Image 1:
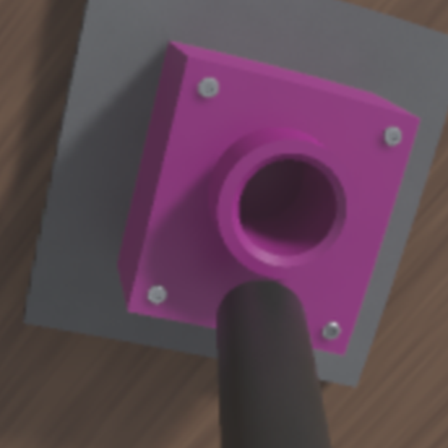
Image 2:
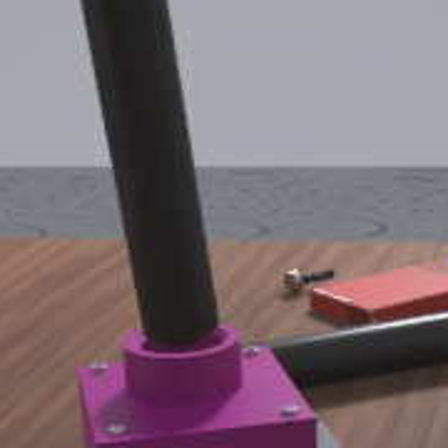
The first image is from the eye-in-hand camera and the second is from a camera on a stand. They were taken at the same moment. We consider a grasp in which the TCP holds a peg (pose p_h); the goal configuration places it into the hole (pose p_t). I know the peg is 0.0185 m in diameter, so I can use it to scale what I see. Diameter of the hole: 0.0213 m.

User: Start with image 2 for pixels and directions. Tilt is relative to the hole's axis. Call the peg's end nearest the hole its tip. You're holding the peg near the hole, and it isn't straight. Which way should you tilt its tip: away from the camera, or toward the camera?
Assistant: toward

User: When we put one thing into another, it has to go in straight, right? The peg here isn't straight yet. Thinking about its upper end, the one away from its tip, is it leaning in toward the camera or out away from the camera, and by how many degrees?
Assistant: In toward the camera, 8 degrees.

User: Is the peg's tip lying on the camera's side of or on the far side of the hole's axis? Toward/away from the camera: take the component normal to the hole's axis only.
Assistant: Camera's side

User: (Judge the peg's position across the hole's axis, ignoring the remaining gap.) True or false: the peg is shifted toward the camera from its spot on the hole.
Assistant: True

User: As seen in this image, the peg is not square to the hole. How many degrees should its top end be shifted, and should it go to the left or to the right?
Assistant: 5 degrees, to the right
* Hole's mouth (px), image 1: [289, 210]
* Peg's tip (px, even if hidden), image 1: [260, 315]
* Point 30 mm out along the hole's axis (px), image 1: [328, 256]
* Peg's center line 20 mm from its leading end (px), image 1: [266, 364]
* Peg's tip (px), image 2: [182, 333]
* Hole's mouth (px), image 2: [181, 338]
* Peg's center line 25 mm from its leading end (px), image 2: [165, 237]
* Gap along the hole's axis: 8.1 mm
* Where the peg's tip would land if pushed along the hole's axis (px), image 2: [185, 365]
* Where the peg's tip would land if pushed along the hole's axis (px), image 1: [252, 301]

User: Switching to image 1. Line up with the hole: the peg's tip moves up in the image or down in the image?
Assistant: Up

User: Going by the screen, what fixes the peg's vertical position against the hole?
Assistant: Bring it higher

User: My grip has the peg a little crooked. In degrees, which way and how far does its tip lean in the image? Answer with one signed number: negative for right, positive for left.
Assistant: -8°

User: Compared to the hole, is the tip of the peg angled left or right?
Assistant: Right.
